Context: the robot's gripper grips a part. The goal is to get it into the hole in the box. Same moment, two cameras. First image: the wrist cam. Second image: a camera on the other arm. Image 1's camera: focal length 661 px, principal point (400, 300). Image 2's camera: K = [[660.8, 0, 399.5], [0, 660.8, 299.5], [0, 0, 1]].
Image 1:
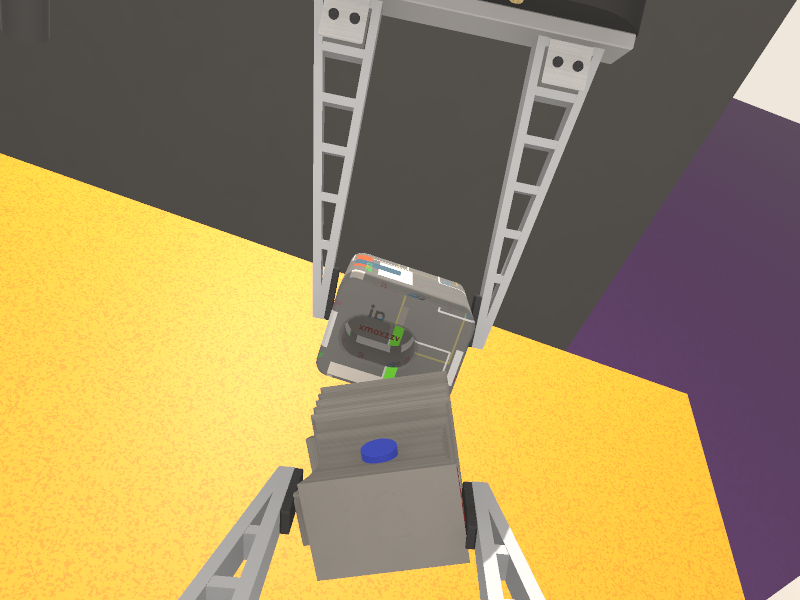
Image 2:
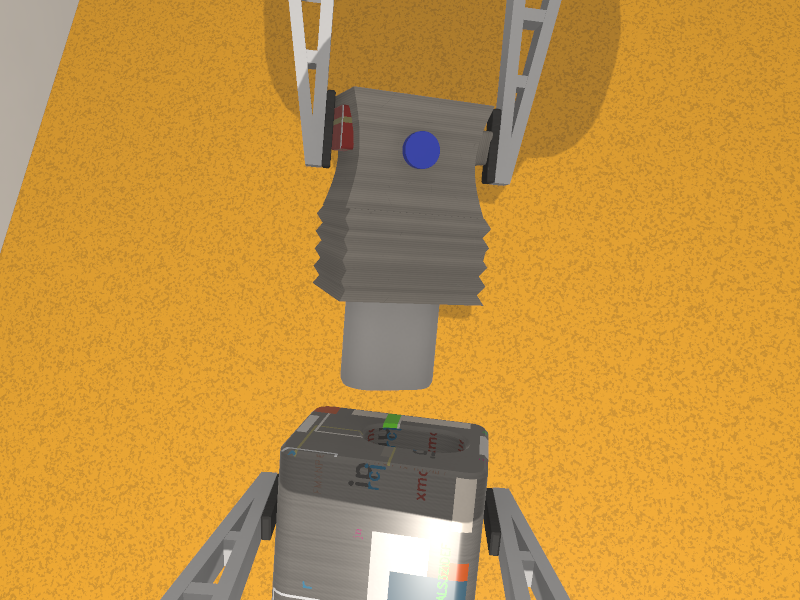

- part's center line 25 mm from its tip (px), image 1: (391, 425)

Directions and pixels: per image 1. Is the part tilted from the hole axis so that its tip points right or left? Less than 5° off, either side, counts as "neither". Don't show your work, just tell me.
neither
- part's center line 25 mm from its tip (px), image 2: (393, 301)
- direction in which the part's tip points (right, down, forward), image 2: [-0.08, 0.99, 0.14]

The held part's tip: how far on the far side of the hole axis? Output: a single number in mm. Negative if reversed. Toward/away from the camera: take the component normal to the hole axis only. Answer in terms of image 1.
17

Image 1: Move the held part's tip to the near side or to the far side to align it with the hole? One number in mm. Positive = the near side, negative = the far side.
17

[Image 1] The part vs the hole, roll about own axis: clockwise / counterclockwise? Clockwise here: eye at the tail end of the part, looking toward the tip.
counterclockwise

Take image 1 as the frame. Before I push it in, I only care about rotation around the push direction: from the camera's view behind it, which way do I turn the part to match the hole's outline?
Clockwise
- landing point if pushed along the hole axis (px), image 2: (383, 416)
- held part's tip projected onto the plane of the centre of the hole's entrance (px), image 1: (393, 386)
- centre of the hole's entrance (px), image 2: (414, 437)
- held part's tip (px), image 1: (393, 397)
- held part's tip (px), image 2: (386, 383)

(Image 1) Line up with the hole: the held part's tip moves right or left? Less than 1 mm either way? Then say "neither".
left

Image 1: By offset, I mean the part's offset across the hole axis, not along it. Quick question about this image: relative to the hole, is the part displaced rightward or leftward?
It's displaced rightward.

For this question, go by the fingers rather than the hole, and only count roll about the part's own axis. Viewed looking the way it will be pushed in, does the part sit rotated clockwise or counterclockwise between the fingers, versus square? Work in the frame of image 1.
counterclockwise

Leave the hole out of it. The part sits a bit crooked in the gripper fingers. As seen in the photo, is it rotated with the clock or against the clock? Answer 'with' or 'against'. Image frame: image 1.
against
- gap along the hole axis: 10 mm
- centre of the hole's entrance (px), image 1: (378, 342)

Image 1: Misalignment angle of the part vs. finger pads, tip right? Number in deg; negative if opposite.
-1

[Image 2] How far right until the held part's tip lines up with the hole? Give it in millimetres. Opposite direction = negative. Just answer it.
9

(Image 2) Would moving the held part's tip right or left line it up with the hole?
right
